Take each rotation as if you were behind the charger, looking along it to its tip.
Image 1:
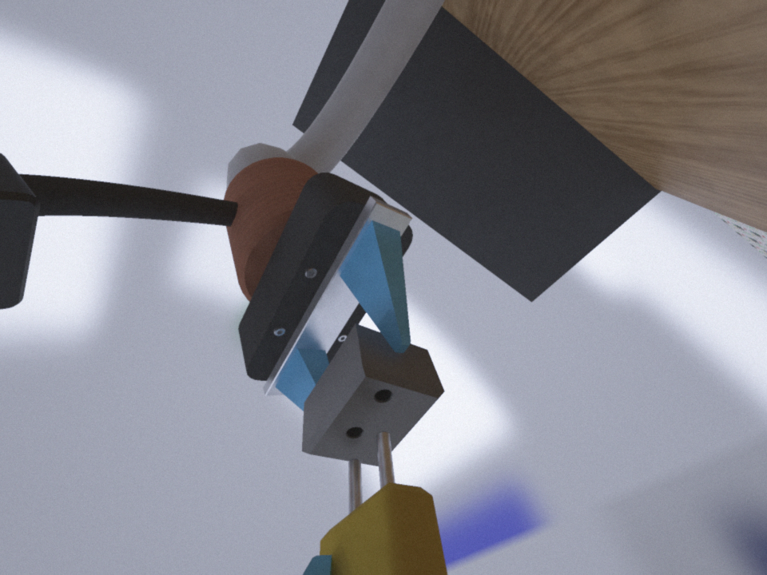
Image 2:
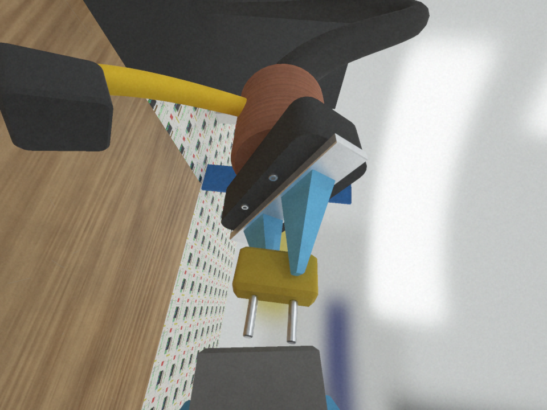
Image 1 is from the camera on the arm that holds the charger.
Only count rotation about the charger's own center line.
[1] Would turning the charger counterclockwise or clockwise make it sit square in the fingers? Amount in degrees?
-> Counterclockwise, 29°
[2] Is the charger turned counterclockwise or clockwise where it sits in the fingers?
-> Clockwise
